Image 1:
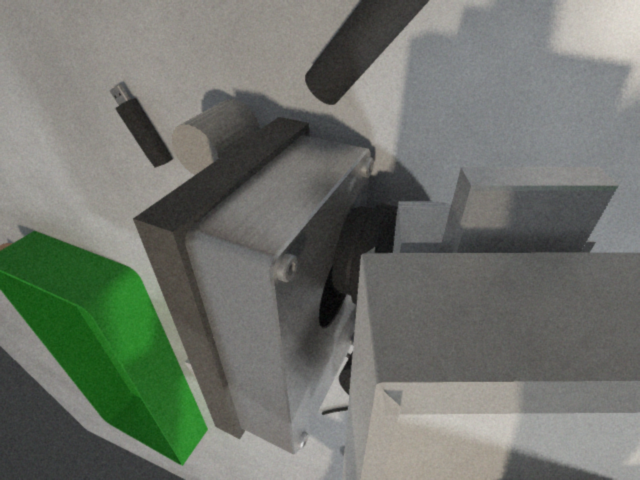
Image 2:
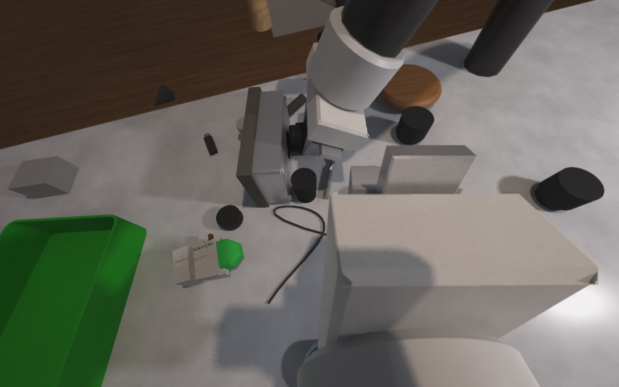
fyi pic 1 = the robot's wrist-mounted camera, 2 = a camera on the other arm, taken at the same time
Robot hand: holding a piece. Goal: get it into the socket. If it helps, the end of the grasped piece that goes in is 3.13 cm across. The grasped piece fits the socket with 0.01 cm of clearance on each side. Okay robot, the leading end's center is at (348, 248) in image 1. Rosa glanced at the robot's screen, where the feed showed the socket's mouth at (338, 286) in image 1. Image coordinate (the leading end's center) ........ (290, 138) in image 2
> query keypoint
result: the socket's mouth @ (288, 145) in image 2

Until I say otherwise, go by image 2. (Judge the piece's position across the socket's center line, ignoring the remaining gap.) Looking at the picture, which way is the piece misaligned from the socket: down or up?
Up

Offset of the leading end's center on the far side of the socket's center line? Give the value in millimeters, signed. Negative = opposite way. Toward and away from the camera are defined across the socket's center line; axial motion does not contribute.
13.6

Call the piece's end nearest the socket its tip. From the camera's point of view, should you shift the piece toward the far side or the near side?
The near side

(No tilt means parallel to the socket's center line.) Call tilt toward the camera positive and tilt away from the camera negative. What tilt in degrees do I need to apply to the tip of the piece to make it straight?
-2°

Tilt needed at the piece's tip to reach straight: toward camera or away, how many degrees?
Away, 2°
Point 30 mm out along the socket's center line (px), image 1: (417, 313)
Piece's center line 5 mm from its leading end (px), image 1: (361, 252)
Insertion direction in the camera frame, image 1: [-0.90, -0.28, 0.32]
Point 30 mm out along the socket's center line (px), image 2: (314, 143)
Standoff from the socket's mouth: 1.0 mm
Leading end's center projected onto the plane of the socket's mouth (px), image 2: (289, 138)
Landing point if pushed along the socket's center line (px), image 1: (345, 247)
